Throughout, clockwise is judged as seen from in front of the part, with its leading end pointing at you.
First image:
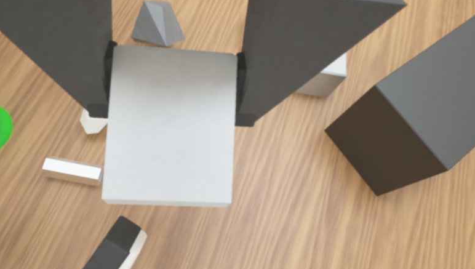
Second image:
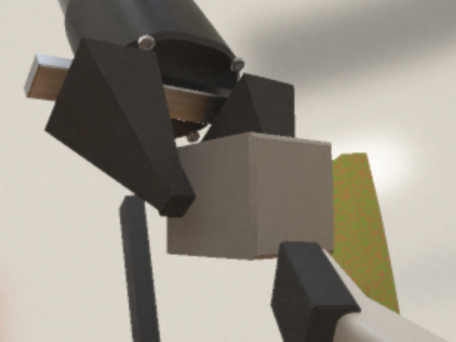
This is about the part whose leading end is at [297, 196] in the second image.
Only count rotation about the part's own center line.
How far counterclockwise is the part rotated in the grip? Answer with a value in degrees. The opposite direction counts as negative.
2
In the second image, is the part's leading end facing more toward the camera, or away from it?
Toward
